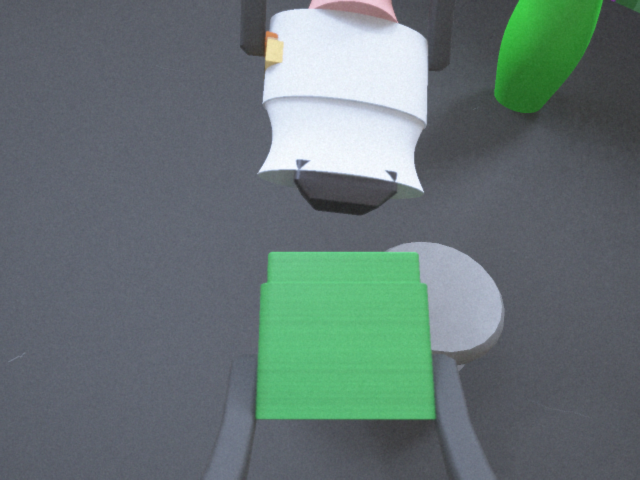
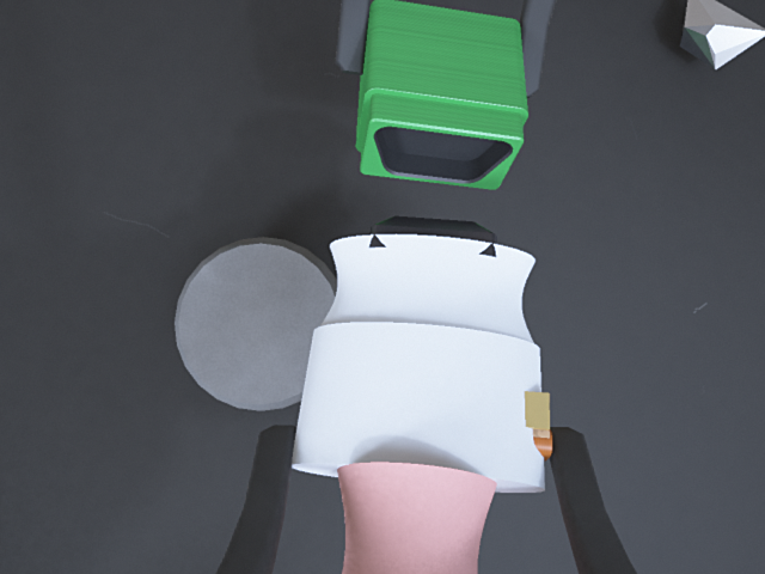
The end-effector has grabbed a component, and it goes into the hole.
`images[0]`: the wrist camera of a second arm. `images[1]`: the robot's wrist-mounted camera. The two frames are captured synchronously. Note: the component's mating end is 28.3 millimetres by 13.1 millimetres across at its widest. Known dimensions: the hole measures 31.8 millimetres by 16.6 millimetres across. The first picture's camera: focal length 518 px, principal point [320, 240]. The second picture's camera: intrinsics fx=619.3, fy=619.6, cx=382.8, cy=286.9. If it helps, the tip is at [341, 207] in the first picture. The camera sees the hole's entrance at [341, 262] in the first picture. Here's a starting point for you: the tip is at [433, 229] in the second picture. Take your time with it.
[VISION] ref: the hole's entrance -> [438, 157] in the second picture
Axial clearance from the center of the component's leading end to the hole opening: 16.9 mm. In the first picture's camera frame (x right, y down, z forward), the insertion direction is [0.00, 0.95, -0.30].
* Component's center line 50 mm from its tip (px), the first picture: [349, 52]
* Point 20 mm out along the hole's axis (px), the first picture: [341, 189]
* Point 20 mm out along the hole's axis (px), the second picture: [439, 229]
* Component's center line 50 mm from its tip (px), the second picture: [418, 442]
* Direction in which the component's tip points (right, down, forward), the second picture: [0.09, -0.89, 0.45]
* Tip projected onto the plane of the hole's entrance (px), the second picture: [433, 170]
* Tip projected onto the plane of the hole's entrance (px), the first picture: [342, 267]
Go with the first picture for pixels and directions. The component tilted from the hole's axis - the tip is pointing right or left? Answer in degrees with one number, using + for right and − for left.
-3
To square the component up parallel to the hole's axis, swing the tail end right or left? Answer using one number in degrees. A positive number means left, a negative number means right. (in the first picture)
3
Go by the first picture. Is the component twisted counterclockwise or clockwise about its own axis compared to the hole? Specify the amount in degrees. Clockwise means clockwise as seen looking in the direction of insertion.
Counterclockwise, 10°
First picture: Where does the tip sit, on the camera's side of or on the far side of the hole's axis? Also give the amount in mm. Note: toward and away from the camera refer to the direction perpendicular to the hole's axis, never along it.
Far side, 5.1 mm
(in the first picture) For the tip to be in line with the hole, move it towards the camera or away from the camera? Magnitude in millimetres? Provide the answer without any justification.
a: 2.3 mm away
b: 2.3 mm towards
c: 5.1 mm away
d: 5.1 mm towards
d
